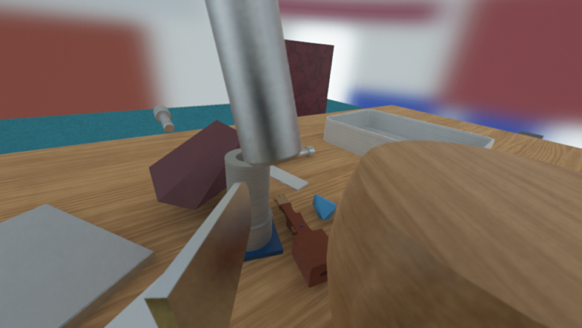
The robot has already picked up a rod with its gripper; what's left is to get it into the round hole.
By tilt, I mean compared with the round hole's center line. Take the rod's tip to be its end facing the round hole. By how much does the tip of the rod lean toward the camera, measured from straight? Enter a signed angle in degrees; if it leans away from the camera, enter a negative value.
12°
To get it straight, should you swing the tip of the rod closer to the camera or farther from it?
farther
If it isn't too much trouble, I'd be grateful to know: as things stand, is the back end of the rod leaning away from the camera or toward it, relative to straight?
Away
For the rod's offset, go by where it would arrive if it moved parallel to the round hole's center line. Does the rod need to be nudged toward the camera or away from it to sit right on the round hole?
Away from it
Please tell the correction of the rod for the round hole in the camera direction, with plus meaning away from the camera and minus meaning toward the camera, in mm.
+64.2 mm
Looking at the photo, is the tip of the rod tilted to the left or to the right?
To the right.
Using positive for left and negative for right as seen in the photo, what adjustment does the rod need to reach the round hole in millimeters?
+7.6 mm
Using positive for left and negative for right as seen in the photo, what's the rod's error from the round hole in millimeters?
-7.6 mm
